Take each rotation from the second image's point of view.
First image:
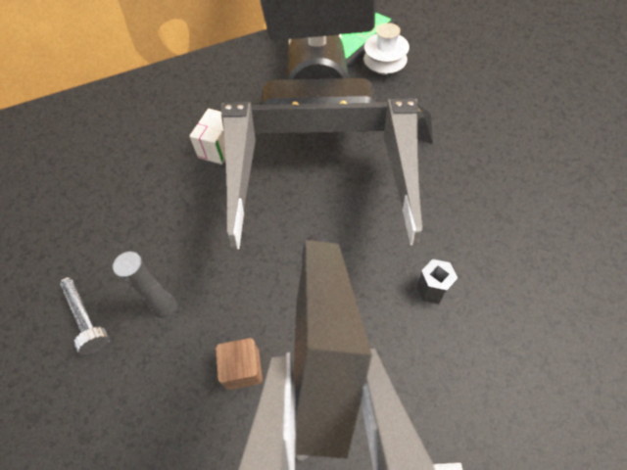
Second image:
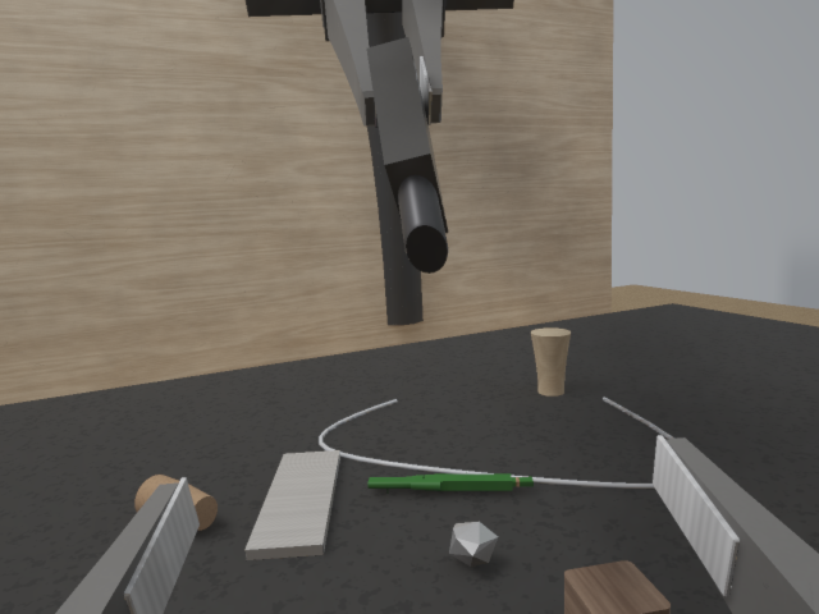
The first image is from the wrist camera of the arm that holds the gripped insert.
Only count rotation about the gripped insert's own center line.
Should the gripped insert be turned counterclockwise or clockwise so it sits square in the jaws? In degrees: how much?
13° clockwise

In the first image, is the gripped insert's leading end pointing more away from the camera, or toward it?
Away

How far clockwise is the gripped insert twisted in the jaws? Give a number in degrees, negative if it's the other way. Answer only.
-13
